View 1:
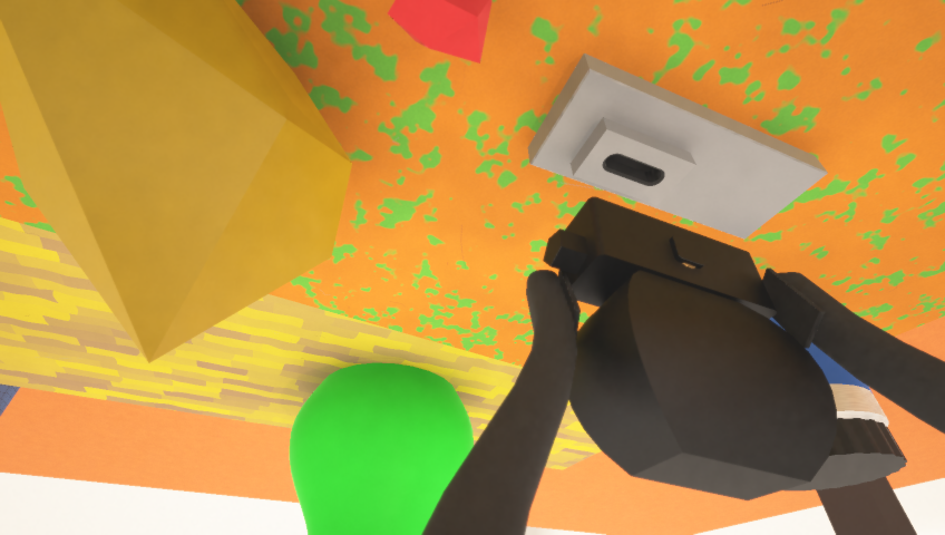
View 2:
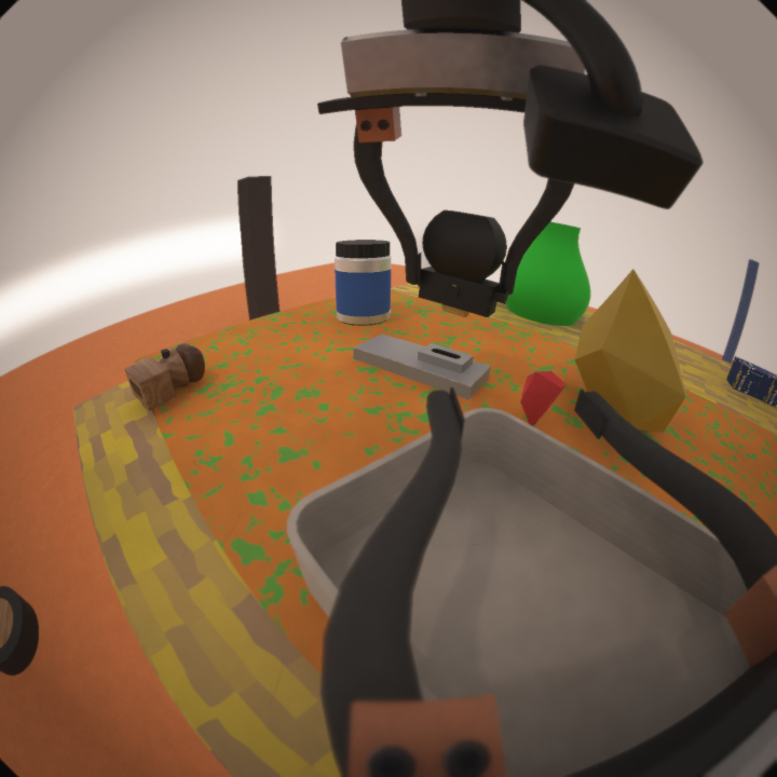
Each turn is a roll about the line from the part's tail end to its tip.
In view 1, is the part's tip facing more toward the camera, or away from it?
away
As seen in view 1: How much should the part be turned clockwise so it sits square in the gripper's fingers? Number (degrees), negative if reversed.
-20
